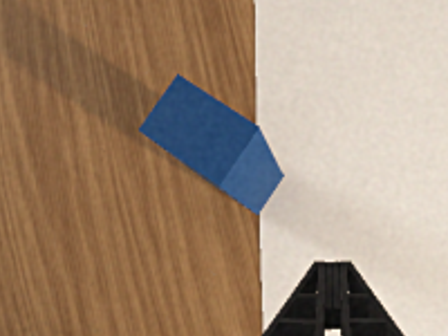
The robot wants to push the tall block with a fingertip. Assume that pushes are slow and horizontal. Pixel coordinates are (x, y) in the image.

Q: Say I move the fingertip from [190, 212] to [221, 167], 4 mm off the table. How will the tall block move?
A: It slides, and turns clockwise by about 25° (seen from above).
